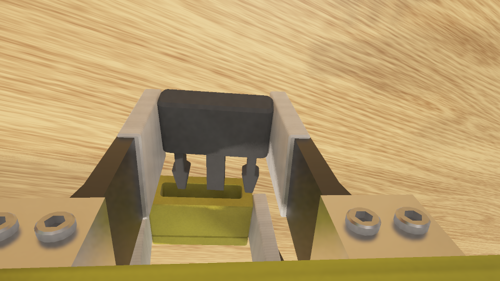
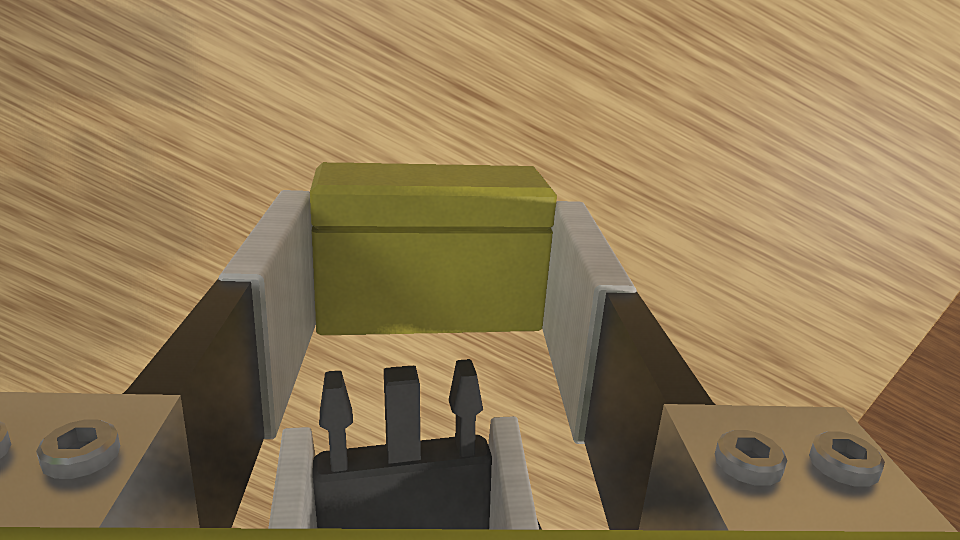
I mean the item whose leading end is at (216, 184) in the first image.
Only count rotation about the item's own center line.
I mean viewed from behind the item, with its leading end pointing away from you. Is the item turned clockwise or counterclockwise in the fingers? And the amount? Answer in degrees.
clockwise, 5°
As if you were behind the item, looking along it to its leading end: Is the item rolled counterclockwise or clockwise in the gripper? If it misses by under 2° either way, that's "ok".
clockwise
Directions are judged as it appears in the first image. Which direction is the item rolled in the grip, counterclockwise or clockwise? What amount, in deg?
clockwise, 5°
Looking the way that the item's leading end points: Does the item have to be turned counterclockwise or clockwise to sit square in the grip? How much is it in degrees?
counterclockwise, 5°
